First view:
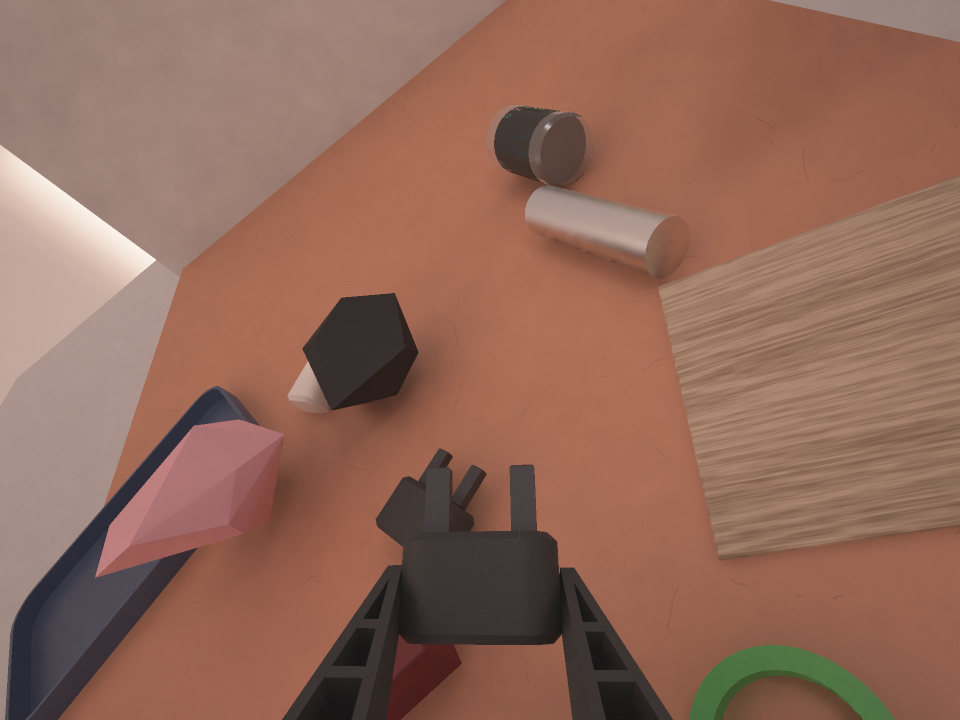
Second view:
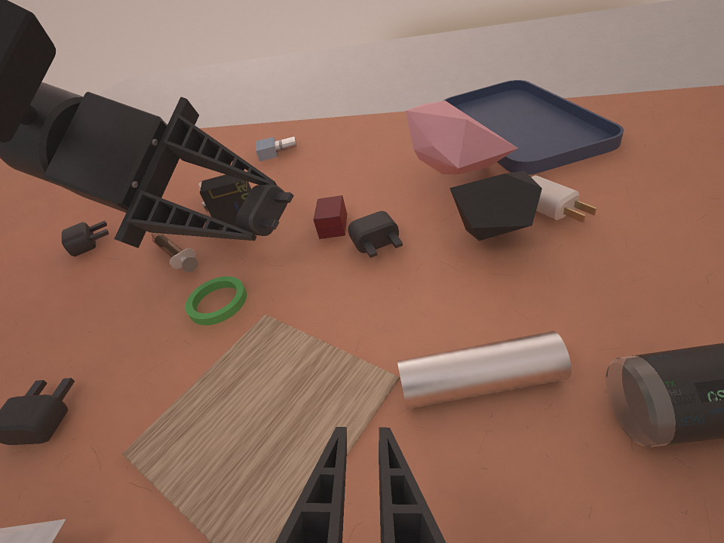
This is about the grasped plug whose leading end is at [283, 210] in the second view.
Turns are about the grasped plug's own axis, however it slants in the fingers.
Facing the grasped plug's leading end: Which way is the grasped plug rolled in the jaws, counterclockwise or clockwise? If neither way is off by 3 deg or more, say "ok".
Clockwise

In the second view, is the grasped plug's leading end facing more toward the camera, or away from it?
Toward

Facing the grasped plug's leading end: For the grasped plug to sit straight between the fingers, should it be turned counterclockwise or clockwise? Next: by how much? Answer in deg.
Counterclockwise, 7 deg

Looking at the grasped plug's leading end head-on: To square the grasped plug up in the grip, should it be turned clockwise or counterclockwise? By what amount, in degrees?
Counterclockwise, 7 deg

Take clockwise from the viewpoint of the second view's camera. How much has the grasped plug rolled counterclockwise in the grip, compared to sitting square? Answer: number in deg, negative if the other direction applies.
-7
